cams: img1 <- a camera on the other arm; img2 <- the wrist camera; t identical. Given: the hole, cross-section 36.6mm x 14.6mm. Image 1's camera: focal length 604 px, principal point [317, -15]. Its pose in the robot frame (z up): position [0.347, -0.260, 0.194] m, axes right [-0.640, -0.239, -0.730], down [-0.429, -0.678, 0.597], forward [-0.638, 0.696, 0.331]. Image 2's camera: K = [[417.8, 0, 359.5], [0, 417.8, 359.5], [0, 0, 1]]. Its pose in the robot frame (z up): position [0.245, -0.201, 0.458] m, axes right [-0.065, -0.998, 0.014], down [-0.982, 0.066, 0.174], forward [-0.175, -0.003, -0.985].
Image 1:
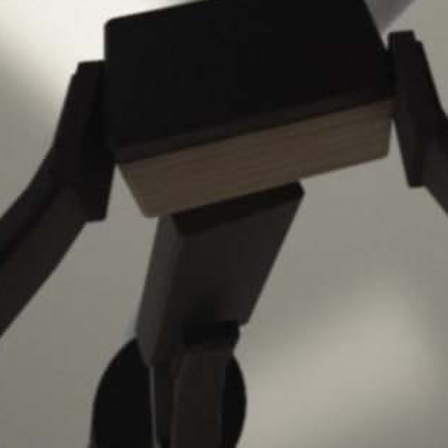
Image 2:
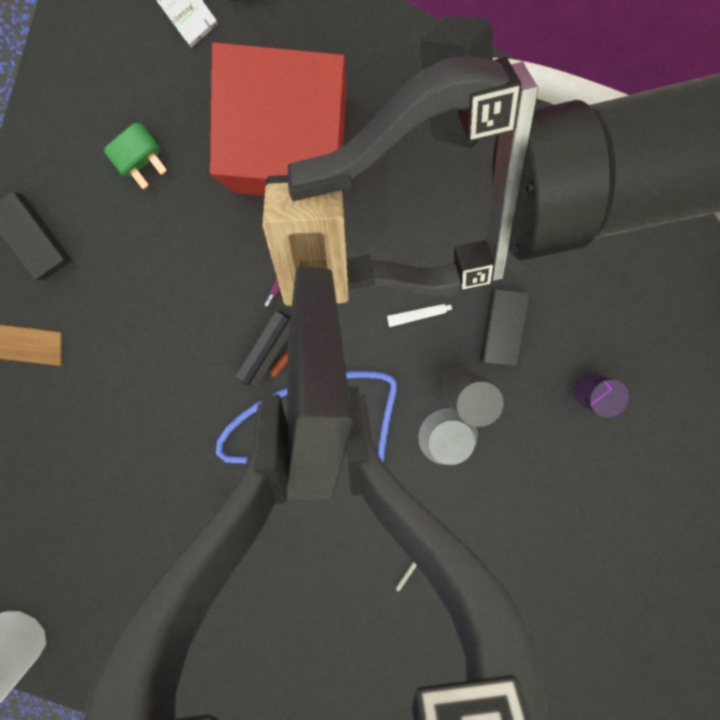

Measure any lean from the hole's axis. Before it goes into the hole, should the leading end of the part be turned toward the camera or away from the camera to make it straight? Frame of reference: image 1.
toward
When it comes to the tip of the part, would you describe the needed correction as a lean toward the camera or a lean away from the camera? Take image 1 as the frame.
Toward
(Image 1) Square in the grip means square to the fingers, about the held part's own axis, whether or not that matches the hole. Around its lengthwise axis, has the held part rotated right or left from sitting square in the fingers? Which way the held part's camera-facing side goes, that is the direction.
Right
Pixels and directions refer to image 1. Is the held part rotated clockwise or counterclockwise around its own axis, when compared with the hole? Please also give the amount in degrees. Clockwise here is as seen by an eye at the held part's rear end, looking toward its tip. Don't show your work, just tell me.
Clockwise, 14 degrees
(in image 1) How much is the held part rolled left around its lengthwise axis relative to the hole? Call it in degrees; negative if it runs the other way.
-14
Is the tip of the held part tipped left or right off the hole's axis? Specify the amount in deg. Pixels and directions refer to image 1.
Right, 19 degrees
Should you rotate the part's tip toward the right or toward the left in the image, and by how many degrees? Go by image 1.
Toward the left, 19°
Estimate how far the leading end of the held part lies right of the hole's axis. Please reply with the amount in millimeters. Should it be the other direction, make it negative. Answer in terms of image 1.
-8
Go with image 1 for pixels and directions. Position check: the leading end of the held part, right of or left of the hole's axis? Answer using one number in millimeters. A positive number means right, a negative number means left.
-8
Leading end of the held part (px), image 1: [237, 192]
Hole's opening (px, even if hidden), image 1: [257, 125]
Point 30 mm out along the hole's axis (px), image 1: [268, 187]
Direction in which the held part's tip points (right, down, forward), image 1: [0.27, -0.78, -0.56]
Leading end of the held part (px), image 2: [309, 307]
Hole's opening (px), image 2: [310, 267]
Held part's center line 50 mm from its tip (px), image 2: [313, 399]
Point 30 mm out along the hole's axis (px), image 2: [310, 323]
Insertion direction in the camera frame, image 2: [-0.06, -0.87, 0.49]
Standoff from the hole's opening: 28 mm
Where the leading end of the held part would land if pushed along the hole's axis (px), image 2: [309, 254]
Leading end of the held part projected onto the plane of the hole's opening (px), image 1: [222, 135]
